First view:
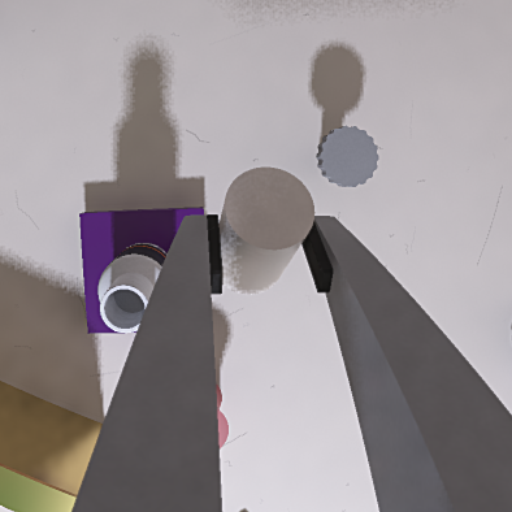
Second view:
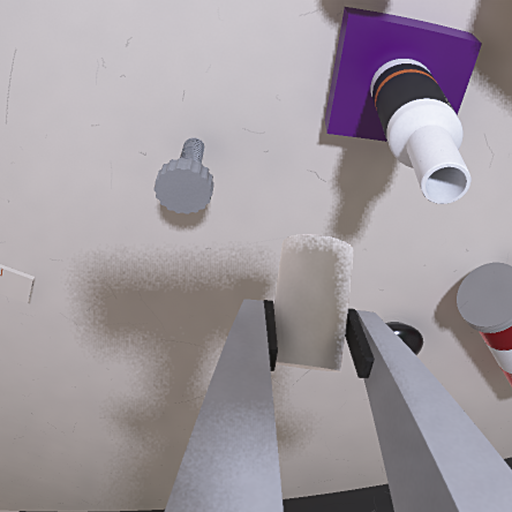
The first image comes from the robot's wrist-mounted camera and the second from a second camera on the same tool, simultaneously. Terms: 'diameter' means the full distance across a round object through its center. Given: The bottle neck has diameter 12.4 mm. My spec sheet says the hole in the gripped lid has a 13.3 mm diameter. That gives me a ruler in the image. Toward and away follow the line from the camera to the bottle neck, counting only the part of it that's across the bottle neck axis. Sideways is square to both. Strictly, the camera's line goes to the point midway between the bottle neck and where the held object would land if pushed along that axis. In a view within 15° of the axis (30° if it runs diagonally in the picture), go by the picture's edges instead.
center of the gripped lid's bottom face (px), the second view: (318, 246)
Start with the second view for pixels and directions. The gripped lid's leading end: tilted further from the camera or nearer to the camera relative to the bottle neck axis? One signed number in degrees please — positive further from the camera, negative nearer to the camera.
-25
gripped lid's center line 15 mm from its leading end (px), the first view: (259, 233)
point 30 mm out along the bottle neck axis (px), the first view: (104, 346)
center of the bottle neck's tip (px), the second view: (446, 184)
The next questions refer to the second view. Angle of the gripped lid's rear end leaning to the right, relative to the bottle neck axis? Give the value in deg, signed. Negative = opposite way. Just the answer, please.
-16
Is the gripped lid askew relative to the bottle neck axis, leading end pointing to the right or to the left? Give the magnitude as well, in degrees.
16° right
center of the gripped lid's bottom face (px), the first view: (247, 260)
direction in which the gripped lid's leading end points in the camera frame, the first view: [-0.05, 0.40, 0.92]
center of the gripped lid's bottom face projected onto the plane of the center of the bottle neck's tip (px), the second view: (315, 211)
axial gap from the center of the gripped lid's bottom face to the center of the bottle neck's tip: 12 mm
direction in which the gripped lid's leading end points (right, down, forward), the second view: [0.14, -0.98, 0.14]
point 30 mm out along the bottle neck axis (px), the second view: (482, 282)
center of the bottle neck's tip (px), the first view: (124, 309)
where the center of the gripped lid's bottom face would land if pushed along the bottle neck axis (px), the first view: (242, 252)
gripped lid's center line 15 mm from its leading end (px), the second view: (310, 312)
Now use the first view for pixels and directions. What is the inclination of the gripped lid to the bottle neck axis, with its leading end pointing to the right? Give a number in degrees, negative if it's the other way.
-3
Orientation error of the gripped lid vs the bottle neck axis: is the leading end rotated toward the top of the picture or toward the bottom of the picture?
down
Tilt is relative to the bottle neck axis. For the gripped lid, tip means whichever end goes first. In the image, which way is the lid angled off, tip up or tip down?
Tip down
